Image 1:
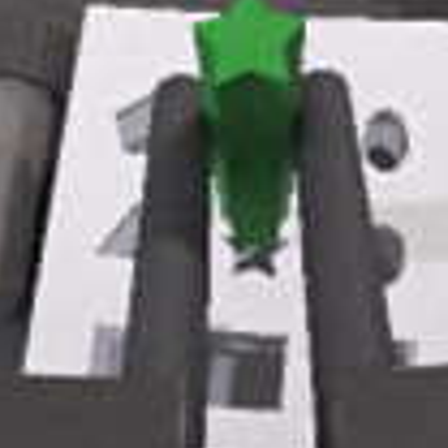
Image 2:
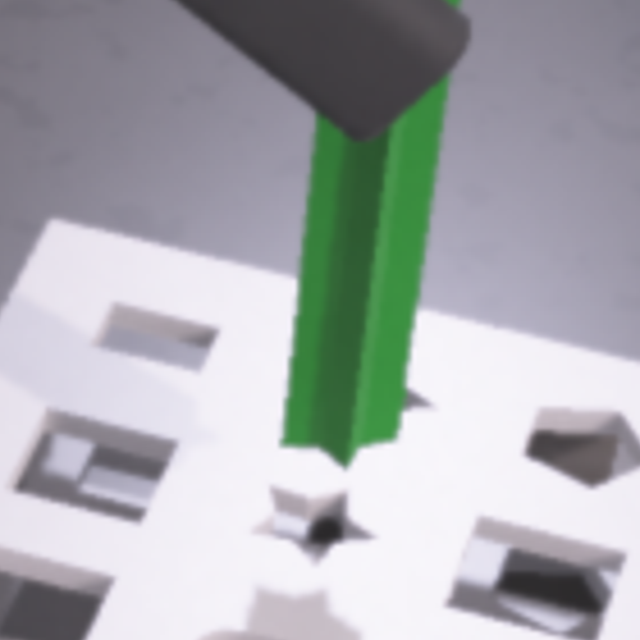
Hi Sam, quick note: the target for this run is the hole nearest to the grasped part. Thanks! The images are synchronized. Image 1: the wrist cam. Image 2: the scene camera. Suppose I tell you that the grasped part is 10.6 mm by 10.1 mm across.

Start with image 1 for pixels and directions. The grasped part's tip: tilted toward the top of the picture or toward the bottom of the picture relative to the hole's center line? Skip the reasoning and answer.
Up

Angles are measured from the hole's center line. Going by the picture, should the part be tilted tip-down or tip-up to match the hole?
tip-down

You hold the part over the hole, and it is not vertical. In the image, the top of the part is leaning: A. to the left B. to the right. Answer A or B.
B

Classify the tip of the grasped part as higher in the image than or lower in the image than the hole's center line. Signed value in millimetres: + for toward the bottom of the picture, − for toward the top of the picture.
-0.8
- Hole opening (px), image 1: [255, 249]
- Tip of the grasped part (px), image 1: [255, 227]
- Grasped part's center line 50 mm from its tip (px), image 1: [252, 122]
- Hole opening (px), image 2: [311, 521]
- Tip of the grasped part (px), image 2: [335, 431]
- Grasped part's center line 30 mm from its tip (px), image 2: [371, 148]
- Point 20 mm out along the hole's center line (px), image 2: [342, 341]
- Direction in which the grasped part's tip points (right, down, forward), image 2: [0.00, 0.68, 0.73]
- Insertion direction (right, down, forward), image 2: [-0.04, 0.69, 0.72]
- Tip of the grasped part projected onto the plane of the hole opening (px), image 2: [319, 525]
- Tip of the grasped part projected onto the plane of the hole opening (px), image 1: [257, 244]
